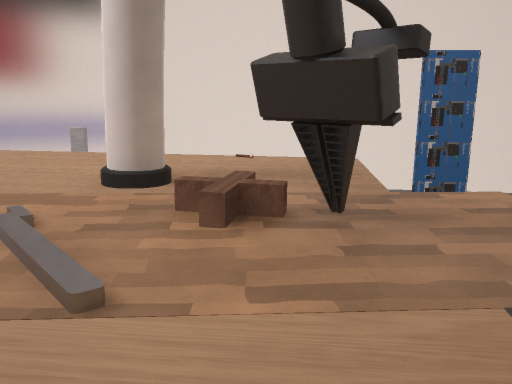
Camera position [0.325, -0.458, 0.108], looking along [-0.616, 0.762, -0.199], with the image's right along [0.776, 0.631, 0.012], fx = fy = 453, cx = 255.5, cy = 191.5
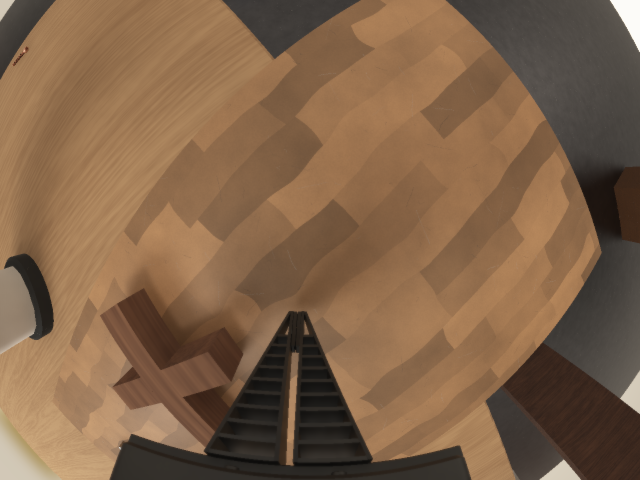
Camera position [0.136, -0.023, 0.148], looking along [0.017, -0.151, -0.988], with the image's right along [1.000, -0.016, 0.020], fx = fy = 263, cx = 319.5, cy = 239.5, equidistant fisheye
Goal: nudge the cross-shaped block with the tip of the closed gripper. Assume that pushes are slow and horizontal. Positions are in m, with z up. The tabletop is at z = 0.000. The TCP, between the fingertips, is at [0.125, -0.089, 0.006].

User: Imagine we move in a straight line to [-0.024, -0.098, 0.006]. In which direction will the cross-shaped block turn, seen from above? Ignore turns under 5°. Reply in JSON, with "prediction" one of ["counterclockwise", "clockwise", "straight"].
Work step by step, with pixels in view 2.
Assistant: The push goes from [297, 314] to [107, 312].
In view 2, it goes mostly left.
The center of mass is at [170, 374]. Projected to the push's height, it's at [176, 367].
The push's line passes above the center of mass.
Pushing left, above the center of mass, turns it counterclockwise.
Answer: {"prediction": "counterclockwise"}

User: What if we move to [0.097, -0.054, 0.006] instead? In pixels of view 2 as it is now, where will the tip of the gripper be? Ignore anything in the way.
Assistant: [246, 258]

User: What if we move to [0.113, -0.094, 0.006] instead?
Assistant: [278, 322]
